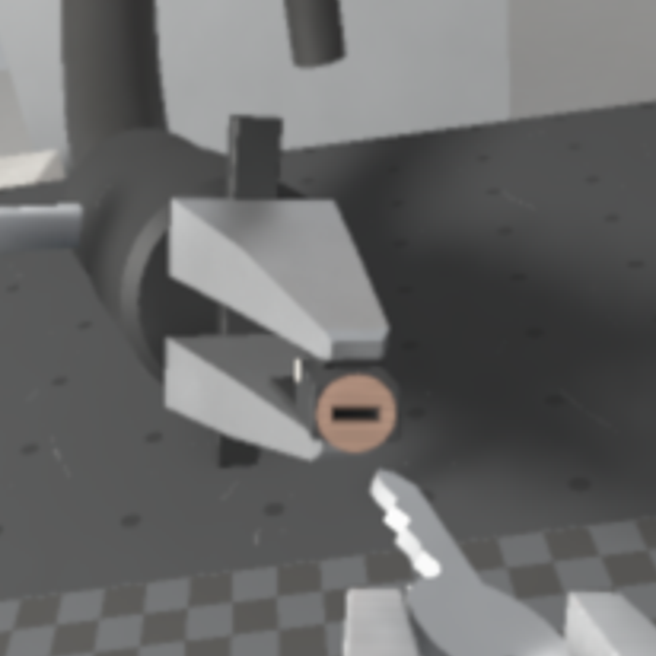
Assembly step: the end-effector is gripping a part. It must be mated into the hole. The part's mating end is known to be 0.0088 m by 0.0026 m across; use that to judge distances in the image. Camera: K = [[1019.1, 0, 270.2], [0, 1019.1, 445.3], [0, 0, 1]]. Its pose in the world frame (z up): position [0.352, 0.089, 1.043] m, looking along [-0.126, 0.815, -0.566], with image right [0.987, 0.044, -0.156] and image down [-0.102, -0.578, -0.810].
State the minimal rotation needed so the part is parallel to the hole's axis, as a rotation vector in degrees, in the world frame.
[-17, -5, -6]
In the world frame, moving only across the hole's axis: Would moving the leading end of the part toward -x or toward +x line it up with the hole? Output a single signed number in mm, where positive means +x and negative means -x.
0.5
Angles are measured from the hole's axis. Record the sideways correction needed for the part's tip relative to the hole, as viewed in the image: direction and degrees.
Right, 10°
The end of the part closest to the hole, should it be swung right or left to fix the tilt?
It should be swung right.
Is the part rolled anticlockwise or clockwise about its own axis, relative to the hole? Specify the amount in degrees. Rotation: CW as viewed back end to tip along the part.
18 degrees clockwise
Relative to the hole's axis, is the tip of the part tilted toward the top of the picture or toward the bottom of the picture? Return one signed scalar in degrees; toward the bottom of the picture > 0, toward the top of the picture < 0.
-16
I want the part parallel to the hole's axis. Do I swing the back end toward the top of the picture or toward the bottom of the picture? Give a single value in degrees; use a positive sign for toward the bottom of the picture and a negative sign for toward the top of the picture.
-16
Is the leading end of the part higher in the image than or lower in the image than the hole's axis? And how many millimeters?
4.3 mm lower
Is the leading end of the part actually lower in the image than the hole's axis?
Yes
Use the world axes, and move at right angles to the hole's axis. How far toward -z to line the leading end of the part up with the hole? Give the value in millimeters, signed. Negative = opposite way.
-4.0
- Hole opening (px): (356, 413)
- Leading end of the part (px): (383, 478)
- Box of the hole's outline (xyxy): [330, 405, 381, 422]
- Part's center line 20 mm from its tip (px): (428, 549)
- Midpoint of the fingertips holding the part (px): (482, 631)
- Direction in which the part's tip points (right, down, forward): [-0.23, -0.48, 0.84]
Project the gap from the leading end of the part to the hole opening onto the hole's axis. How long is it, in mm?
Hard to tell when looking along the axis: probably 18 to 39 mm. A side view would help.
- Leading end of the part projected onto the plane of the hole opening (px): (356, 436)
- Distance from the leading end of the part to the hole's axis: 4.3 mm
